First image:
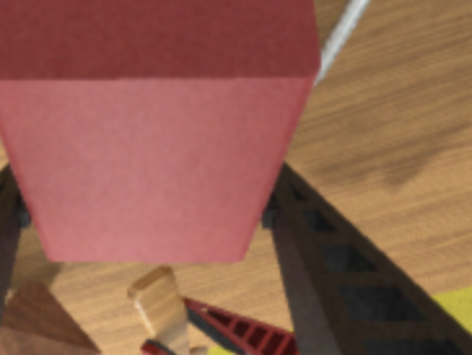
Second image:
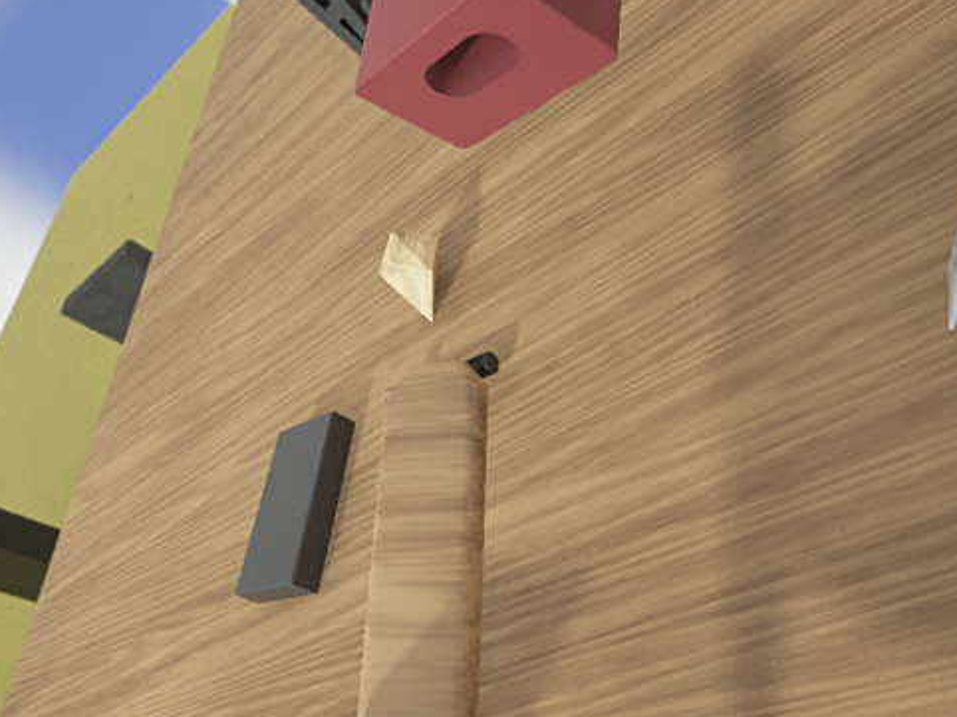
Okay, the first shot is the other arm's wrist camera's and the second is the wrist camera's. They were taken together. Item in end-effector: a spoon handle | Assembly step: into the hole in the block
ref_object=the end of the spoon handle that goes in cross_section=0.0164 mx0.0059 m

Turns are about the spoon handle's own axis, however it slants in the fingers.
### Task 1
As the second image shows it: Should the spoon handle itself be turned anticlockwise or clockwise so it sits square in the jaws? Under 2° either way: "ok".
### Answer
Clockwise
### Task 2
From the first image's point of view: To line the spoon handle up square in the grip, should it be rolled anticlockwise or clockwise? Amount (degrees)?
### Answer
Anticlockwise, 23°
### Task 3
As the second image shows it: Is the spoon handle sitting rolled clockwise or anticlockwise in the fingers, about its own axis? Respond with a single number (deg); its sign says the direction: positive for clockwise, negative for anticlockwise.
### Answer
-23
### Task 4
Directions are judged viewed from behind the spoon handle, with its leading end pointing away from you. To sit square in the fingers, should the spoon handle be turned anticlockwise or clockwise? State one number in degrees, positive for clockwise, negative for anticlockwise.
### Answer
23
